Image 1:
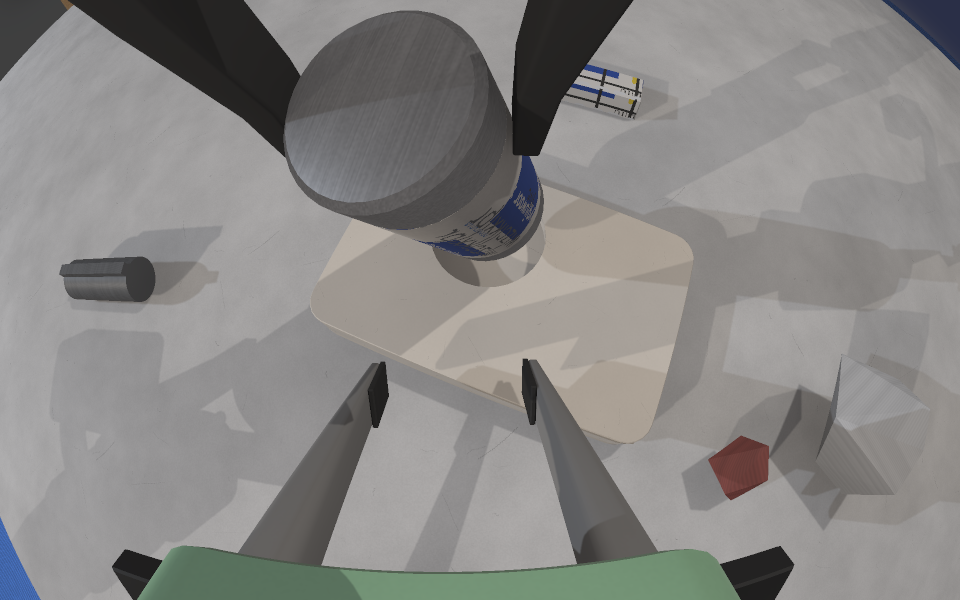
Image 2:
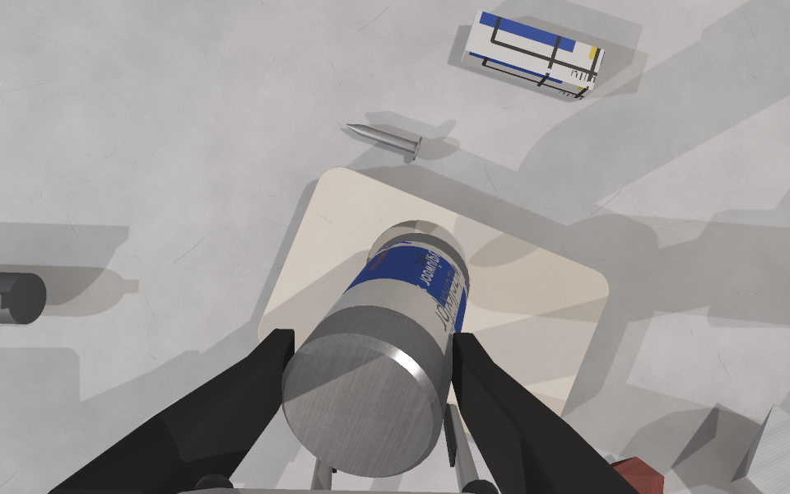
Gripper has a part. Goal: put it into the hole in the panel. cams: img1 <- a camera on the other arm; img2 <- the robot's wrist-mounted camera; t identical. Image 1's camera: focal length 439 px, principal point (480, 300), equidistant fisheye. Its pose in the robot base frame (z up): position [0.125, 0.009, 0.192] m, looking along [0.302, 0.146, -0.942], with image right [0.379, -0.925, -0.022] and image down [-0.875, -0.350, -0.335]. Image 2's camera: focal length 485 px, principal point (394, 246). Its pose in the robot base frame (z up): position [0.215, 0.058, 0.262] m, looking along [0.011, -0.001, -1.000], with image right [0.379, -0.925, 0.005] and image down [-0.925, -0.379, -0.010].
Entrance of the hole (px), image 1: (488, 233)
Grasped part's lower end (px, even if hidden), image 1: (486, 204)
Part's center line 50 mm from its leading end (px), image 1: (444, 165)
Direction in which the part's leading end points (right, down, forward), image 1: [0.25, 0.01, 0.97]
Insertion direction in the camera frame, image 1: [0.02, 0.33, 0.94]
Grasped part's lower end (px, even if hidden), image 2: (419, 280)
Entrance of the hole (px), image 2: (417, 271)
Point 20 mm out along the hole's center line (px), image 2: (419, 273)
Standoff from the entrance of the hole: 0.0287 m
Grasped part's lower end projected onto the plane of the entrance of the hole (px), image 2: (415, 276)
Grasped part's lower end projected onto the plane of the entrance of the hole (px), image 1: (487, 238)
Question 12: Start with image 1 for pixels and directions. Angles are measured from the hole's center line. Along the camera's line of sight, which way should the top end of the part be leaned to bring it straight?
Away from the camera
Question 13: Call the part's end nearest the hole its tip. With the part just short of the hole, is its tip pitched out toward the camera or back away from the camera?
Back away from the camera
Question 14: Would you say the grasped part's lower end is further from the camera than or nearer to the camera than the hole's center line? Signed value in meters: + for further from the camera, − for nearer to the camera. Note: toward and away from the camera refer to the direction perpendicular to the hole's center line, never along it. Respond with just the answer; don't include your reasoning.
-0.0027
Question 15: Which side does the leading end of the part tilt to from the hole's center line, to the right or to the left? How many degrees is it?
Right, 13°
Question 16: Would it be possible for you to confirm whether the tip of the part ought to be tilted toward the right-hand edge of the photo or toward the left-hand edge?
It ought to be tilted toward the left-hand edge.
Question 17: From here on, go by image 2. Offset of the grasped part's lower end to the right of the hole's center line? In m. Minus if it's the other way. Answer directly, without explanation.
-0.0006
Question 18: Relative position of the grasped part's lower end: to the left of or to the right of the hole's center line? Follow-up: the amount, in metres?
Left, 0.0006 m
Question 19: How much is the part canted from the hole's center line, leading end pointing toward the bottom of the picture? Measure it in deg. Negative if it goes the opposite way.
-18
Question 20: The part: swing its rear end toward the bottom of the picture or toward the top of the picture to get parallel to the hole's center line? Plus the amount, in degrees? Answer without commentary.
Up, 18°
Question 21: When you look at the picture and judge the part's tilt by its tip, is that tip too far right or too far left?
The tip is too far right.
